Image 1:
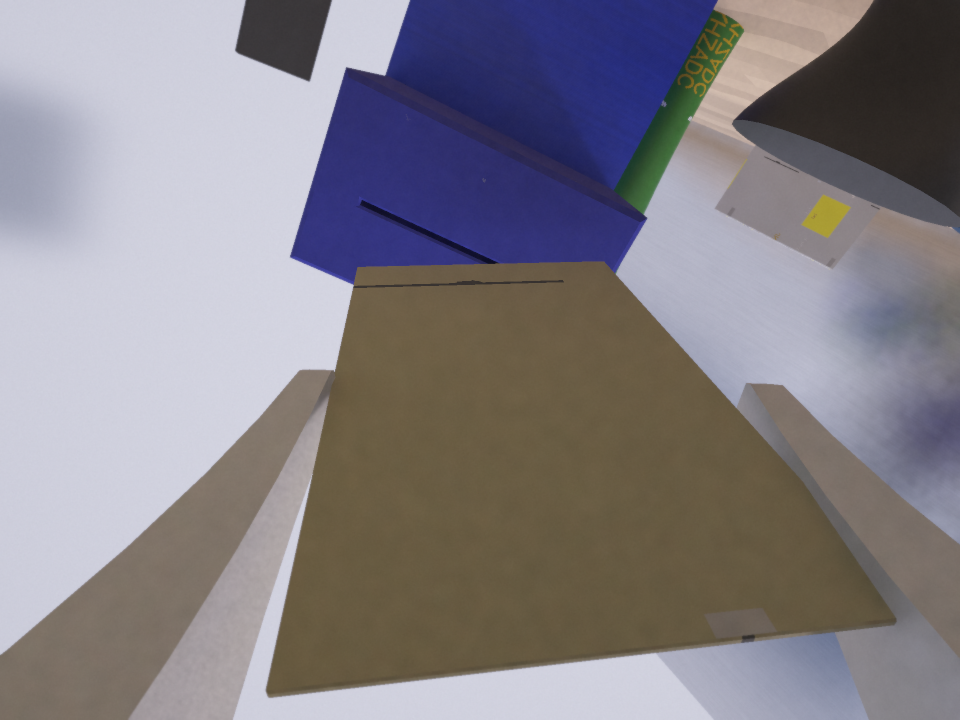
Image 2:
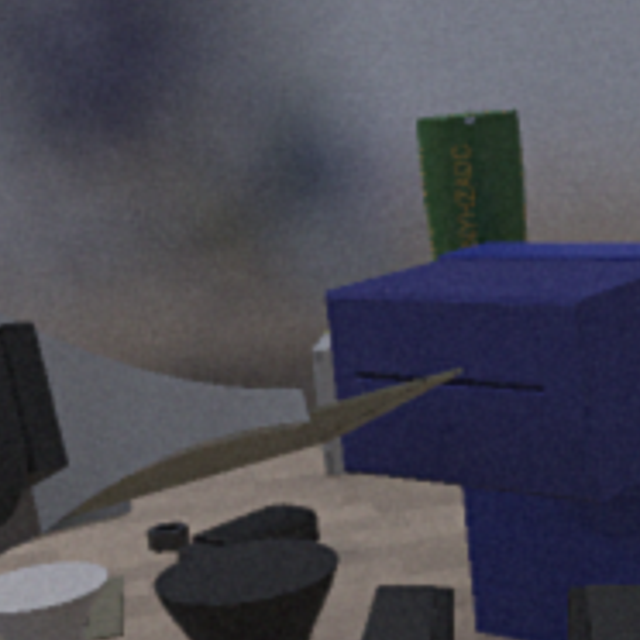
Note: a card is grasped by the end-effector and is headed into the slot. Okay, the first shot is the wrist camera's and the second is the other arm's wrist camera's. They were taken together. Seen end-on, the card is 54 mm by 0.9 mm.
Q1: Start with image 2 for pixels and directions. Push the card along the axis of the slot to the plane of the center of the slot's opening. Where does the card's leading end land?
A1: [431, 392]
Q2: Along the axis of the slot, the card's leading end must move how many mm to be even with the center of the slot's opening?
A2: 14.1 mm
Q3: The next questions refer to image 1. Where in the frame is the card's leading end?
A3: [483, 265]
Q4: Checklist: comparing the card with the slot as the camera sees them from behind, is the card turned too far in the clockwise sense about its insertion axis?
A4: No
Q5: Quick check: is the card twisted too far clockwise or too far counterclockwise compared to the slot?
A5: counterclockwise
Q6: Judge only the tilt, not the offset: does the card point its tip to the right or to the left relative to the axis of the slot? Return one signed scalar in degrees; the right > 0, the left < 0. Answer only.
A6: -9
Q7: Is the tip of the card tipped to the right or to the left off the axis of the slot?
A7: Left
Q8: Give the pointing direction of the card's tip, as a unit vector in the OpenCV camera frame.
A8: [-0.13, -0.51, 0.85]
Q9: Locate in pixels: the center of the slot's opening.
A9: [466, 251]
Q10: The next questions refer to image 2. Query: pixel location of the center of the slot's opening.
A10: [444, 382]
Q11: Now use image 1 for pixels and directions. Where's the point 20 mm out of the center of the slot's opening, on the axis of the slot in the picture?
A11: [460, 275]
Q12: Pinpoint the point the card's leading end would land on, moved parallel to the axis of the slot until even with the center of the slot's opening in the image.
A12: [485, 249]
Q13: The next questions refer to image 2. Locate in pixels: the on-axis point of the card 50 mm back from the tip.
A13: [203, 460]
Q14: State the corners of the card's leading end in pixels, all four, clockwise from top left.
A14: [332, 436], [458, 369], [459, 373], [334, 440]
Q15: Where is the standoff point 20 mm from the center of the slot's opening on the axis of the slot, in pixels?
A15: [388, 403]
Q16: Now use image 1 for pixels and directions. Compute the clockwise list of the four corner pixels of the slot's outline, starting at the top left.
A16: [365, 202], [562, 293], [560, 297], [363, 207]
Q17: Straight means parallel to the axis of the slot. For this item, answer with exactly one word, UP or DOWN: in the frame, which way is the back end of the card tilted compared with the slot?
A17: DOWN
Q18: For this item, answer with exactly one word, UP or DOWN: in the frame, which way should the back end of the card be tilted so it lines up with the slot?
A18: UP
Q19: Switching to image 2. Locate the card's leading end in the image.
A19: [392, 406]
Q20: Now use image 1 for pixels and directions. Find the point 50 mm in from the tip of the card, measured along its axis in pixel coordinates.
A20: [529, 396]
